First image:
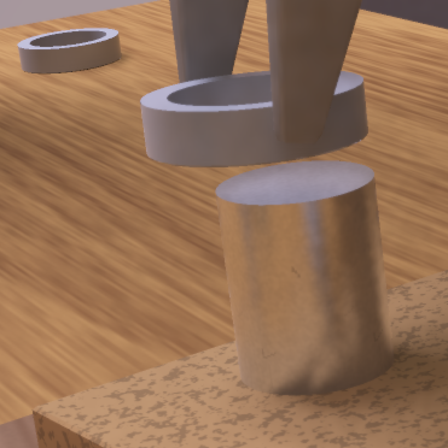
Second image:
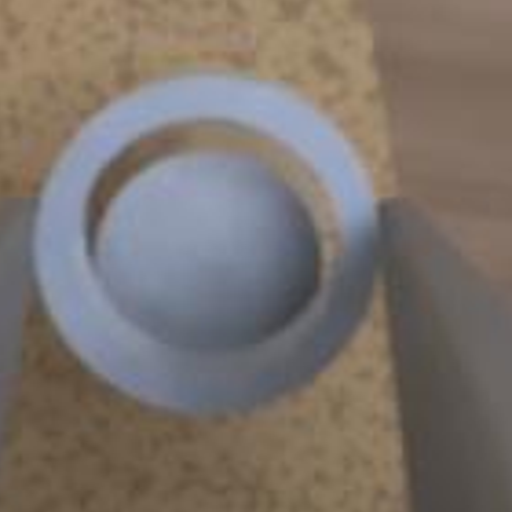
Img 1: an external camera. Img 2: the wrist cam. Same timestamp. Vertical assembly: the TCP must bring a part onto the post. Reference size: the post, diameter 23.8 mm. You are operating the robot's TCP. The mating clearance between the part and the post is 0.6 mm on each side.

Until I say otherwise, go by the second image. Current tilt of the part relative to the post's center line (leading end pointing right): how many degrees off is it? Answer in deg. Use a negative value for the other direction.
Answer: -2.1

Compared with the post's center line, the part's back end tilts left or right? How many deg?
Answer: right, 2.1 degrees

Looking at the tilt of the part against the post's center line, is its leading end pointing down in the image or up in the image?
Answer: up

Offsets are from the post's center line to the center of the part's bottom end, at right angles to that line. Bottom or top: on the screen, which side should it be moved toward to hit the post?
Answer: bottom

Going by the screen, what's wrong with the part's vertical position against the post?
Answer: It's high
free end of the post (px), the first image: [295, 182]
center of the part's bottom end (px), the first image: [258, 143]
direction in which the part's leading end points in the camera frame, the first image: [0.08, 0.96, 0.27]
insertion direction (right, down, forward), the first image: [0.09, 0.94, 0.32]
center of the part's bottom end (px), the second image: [209, 231]
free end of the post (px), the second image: [207, 265]
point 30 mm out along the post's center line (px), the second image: [184, 332]
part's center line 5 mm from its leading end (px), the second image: [208, 242]
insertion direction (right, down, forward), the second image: [0.04, -0.07, 1.00]
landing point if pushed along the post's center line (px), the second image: [214, 220]
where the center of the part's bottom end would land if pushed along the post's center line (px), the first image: [264, 187]
